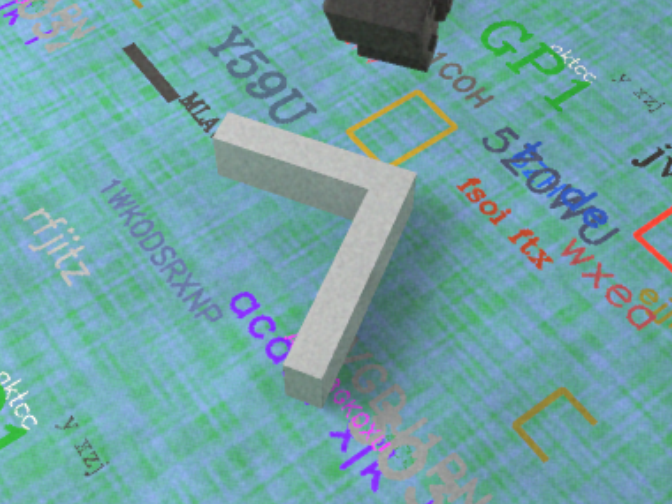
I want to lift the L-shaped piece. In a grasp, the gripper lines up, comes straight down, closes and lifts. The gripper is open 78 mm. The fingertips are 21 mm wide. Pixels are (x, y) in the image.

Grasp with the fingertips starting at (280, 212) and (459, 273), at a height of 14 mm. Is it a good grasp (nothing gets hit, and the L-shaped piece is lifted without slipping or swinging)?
Yes
